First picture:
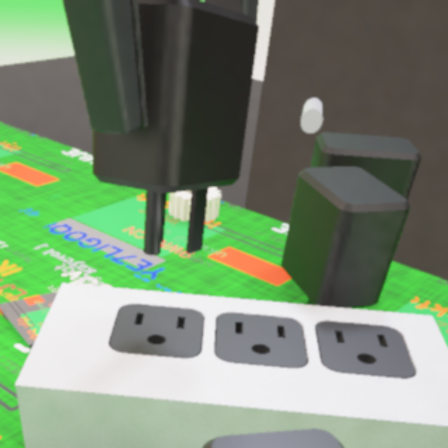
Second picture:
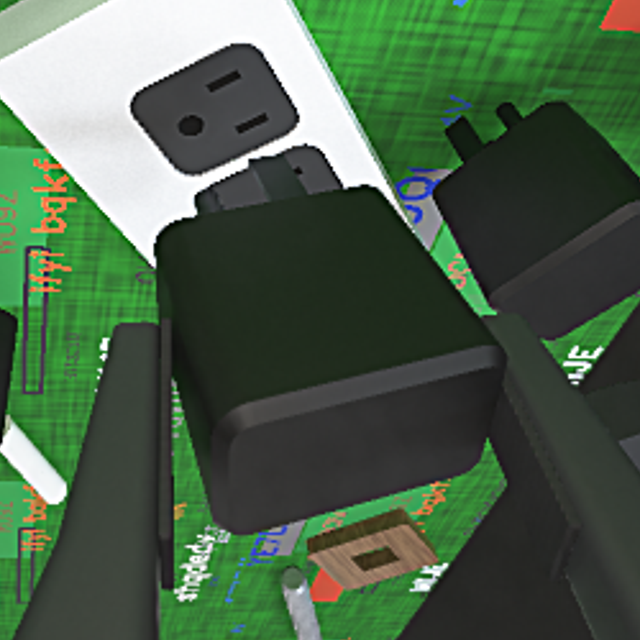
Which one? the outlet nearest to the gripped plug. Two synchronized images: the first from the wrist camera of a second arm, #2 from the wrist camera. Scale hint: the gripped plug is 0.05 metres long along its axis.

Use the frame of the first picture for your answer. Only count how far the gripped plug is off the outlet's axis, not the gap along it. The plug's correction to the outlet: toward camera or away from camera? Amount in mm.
Toward camera, 0.9 mm.
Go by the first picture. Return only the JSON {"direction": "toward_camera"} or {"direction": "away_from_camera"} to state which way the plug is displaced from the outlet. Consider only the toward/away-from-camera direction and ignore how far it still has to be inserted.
{"direction": "away_from_camera"}
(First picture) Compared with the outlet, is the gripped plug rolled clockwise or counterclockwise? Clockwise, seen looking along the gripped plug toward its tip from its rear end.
Clockwise
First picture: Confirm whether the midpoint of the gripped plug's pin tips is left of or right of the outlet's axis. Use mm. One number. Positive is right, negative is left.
+0.5
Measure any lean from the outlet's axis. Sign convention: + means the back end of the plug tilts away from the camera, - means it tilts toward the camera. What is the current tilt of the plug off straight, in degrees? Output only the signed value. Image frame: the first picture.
+11
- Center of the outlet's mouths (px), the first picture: (158, 329)
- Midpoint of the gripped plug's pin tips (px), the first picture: (164, 250)
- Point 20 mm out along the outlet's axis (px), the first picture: (161, 262)
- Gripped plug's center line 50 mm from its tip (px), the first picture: (181, 7)
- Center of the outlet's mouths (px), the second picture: (216, 113)
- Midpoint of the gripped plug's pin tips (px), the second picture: (236, 191)
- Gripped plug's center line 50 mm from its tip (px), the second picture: (365, 452)
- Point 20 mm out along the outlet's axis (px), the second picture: (228, 181)
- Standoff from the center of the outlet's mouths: 22.8 mm
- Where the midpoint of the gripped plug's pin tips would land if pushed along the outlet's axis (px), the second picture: (221, 113)
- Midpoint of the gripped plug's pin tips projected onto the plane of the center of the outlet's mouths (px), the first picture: (160, 327)
